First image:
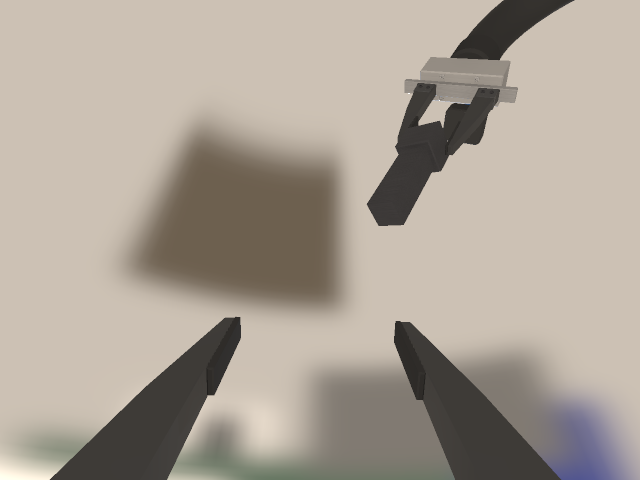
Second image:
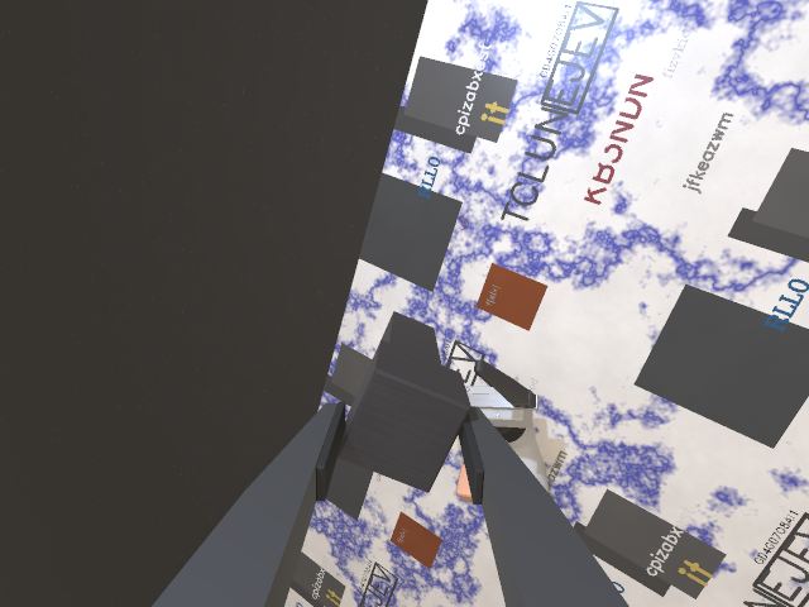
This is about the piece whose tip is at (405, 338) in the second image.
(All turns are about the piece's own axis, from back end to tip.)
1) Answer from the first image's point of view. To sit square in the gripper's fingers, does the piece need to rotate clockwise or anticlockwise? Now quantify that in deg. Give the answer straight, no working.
clockwise, 22°
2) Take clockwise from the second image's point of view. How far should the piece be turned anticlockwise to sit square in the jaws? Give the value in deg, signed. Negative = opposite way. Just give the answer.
22
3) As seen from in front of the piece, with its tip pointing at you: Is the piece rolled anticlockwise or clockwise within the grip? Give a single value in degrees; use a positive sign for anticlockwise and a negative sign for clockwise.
22
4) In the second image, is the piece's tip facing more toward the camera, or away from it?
away
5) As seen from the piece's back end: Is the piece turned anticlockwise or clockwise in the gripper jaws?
clockwise
